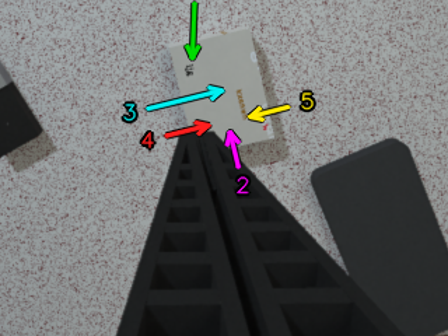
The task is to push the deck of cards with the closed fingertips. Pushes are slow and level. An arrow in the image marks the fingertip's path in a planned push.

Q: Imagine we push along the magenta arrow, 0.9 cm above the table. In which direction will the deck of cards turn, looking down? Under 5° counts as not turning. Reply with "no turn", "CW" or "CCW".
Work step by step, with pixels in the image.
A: The push goes from [238, 166] to [230, 132].
In the image, it goes mostly up.
The center of mass is at [220, 90].
The push's line passes through the center of mass.
Pushing up, through the center of mass, slides it with almost no turn.
Answer: no turn
